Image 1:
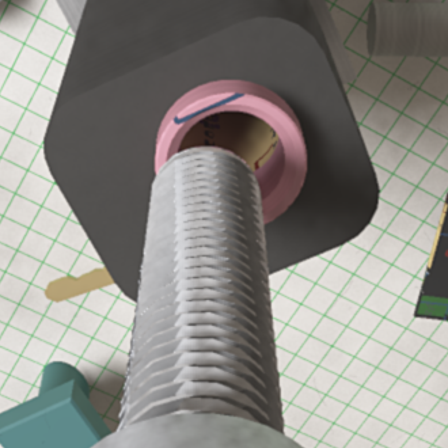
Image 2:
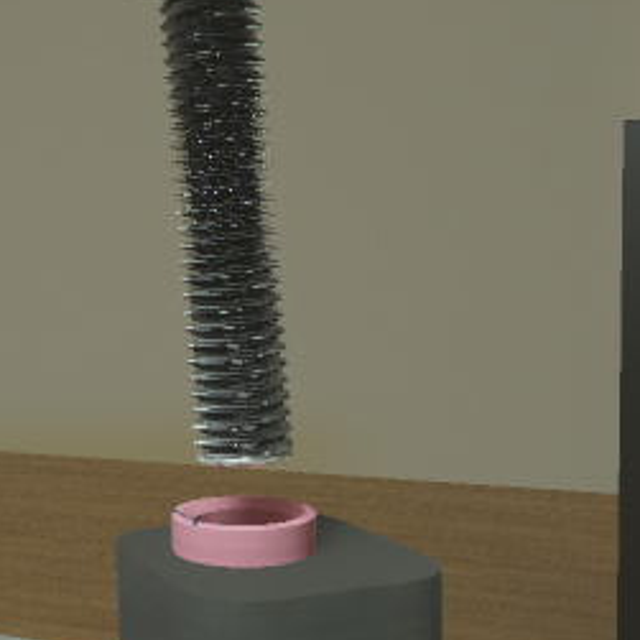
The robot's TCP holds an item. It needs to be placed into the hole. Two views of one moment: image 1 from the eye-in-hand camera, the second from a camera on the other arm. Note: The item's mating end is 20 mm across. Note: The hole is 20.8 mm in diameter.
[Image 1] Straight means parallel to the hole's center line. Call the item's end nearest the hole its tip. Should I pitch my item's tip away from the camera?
No.

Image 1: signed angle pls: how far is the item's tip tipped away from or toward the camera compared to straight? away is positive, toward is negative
+3°

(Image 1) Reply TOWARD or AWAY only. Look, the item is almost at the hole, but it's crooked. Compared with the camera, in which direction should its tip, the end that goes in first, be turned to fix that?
TOWARD

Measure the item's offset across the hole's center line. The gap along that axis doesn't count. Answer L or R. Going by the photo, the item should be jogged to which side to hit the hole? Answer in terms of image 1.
R

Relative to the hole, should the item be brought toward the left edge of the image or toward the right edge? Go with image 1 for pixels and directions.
It should be brought toward the right edge.

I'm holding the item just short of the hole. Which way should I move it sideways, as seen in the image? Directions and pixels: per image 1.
Right.
